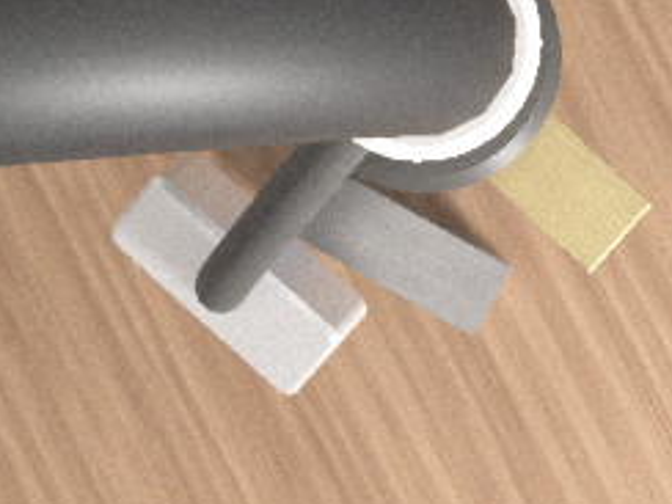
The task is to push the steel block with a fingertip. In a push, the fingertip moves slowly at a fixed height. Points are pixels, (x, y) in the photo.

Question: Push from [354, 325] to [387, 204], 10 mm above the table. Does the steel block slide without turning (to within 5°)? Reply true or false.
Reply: false
